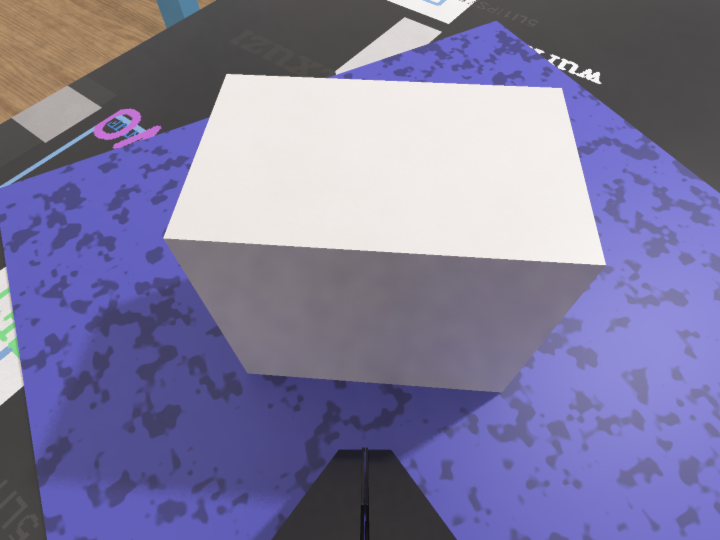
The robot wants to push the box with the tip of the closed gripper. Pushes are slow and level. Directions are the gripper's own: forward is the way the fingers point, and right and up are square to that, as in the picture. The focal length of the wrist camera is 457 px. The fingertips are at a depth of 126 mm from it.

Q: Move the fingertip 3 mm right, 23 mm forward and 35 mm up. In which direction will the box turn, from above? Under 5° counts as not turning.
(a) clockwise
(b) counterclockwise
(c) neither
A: c

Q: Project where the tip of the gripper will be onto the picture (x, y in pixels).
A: [375, 325]

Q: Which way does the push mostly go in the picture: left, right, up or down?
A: up

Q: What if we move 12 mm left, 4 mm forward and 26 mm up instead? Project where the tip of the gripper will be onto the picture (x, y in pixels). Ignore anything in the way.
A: [322, 363]

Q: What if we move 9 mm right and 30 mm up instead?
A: [399, 353]
